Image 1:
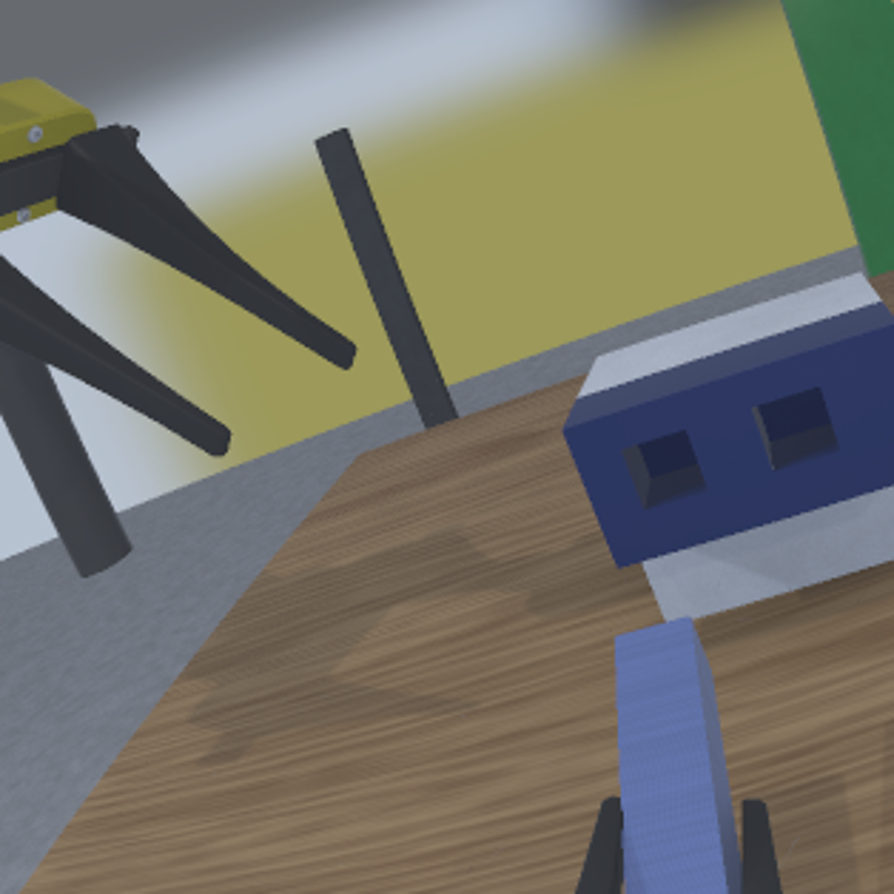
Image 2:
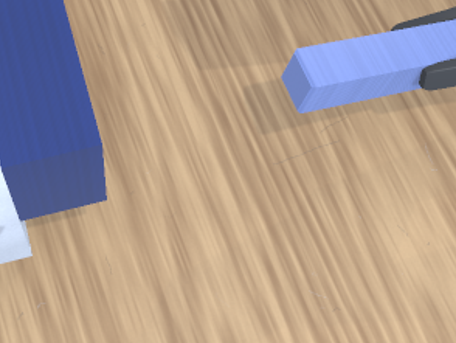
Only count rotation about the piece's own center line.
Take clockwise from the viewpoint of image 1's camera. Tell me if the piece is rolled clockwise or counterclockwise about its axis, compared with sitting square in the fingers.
counterclockwise
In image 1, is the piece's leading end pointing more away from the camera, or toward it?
away
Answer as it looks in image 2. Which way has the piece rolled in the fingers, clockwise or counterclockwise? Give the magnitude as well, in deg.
clockwise, 16 degrees
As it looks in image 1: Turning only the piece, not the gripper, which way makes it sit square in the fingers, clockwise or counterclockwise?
clockwise
